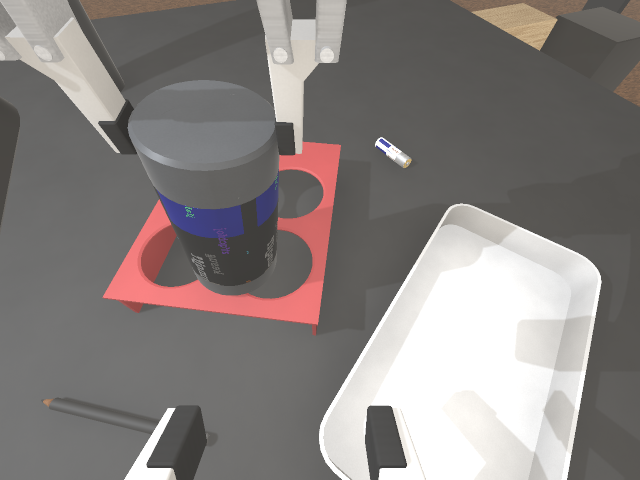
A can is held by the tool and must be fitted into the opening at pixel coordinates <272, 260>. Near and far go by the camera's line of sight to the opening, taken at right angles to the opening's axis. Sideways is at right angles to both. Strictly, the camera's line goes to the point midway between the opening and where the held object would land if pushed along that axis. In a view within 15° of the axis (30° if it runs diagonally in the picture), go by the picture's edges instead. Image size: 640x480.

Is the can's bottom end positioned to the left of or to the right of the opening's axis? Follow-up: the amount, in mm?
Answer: 26.7 mm left
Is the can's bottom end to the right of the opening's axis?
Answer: no
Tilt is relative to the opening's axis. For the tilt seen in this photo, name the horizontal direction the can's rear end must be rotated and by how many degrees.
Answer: Left, 7°
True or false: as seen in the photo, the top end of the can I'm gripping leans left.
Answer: False
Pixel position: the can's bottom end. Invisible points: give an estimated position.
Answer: (236, 259)
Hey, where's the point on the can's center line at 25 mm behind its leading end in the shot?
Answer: (232, 242)
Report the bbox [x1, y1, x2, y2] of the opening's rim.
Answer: [232, 228, 312, 298]
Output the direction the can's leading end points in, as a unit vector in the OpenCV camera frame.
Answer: [-0.14, 0.55, 0.82]
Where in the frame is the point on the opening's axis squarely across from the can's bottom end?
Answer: (272, 258)
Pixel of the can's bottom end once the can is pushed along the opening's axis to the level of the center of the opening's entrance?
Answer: (237, 261)
